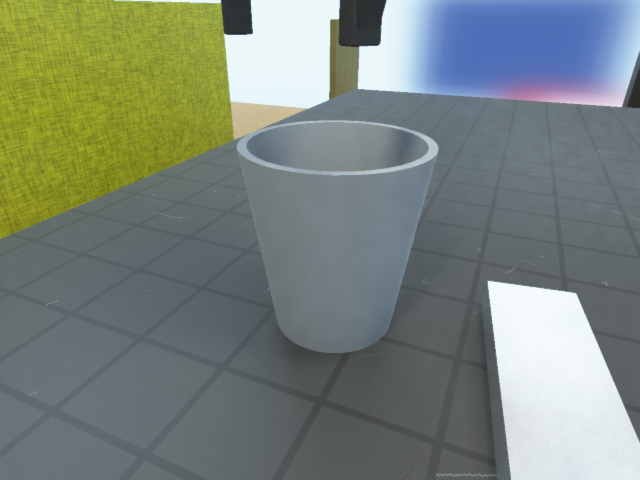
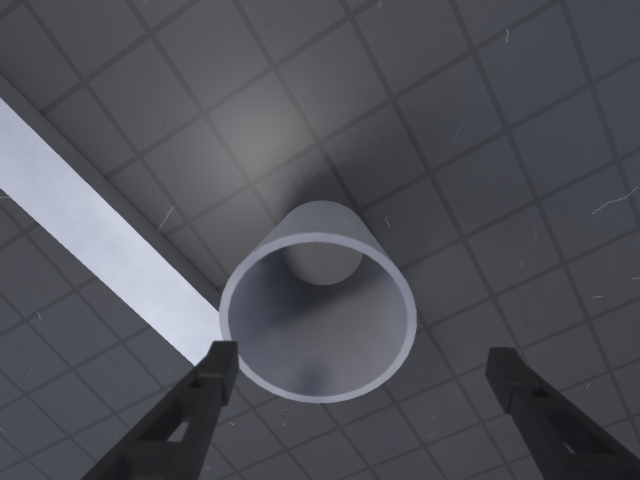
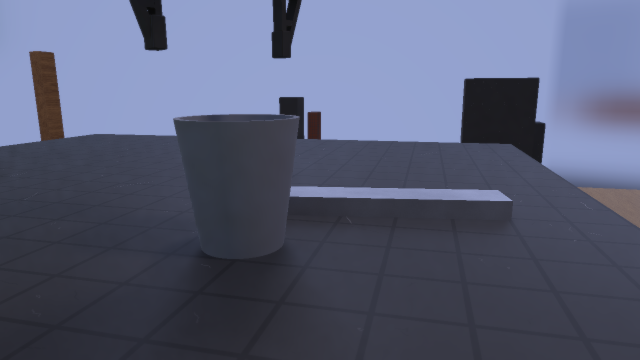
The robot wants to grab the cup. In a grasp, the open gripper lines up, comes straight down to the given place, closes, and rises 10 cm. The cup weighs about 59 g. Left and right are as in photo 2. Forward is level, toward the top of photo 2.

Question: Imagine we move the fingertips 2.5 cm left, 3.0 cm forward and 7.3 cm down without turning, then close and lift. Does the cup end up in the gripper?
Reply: No.

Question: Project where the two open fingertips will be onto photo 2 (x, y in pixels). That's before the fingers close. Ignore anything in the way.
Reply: (212, 193) and (379, 196)

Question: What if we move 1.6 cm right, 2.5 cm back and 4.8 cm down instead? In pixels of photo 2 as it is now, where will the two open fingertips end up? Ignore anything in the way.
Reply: (303, 333) and (476, 337)

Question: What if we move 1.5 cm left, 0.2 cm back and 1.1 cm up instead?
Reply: (178, 385) and (444, 392)
